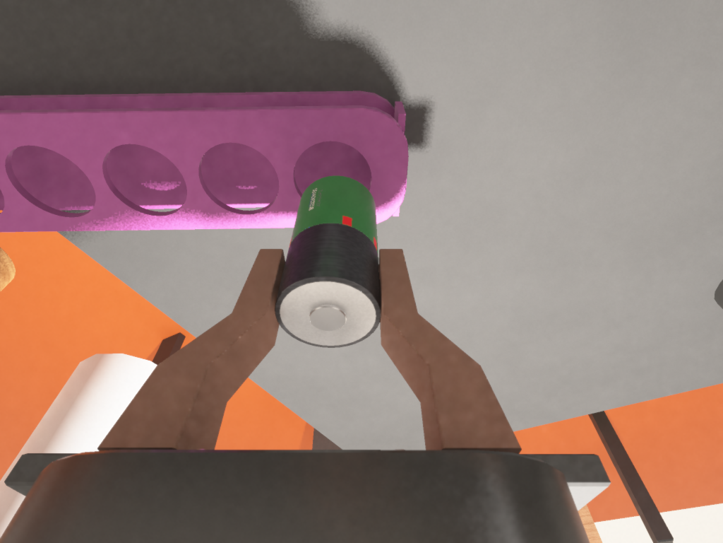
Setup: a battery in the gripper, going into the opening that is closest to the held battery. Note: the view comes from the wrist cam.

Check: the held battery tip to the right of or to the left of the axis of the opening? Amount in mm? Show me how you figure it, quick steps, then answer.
Leading end at (337, 210), opening at (332, 179)
Gap along the axis ≈ 11.5 mm
Pushed straight in, it lands at (338, 196)
Its miss has a component of 7.3 px to the right
Scale that way ≈ 2.23 px/mm
Offset = 7.3 / 2.23 = 3.3 mm
Final answer: 3.3 mm right

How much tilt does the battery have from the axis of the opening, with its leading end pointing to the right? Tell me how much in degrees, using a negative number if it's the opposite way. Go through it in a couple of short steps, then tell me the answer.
Leading end at (337, 210)
50 mm back along its center line: (330, 291)
If it were straight, that would be at (333, 290)
The difference has a component of 2.5 px to the left
At about 3.02 px/mm, that's 2.5 / 3.02 = 0.8 mm
Its rear end leans asin(0.8 / 50) = 1° that way, so its leading end points to the right
Final answer: 1

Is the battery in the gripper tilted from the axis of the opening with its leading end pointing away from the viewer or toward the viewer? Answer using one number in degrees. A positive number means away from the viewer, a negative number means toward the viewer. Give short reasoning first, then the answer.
If it were straight, the battery would be seen about 32° from end-on
It's seen about 32° from end-on
Its rear end leans 32 - 32 = 0°
Final answer: 0

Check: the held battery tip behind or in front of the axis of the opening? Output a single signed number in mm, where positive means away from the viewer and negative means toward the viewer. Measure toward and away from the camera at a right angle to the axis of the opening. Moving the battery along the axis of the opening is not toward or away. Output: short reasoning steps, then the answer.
Leading end at (337, 210), opening at (332, 179)
Gap along the axis ≈ 11.5 mm
Pushed straight in, it lands at (338, 196)
Its miss has a component of 16.4 px away from the viewer
Scale that way ≈ 2.0 px/mm
Offset = 16.4 / 2.0 = 8.2 mm
Final answer: 8.2

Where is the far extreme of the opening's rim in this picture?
(330, 213)

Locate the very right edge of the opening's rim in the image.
(371, 183)

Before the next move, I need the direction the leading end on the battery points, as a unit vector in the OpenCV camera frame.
[0.00, -0.67, 0.75]

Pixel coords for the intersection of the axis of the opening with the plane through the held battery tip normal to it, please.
(331, 192)
